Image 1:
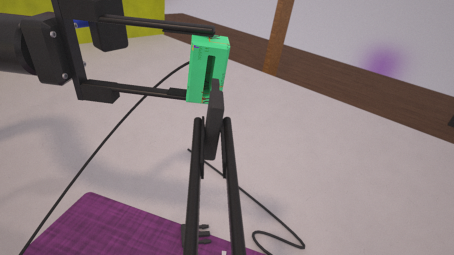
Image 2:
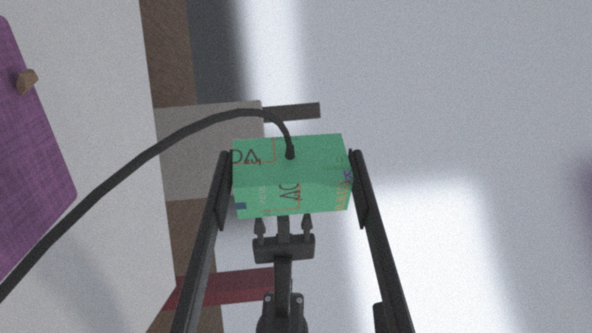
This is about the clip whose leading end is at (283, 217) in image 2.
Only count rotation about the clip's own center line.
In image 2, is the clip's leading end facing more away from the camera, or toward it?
Toward
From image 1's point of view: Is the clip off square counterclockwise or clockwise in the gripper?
Clockwise
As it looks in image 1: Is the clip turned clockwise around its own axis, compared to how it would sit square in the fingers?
Yes
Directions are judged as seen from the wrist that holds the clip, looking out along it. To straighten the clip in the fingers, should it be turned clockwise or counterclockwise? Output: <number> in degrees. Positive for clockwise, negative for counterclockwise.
-9
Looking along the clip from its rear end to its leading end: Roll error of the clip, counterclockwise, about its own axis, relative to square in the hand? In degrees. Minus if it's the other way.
-9
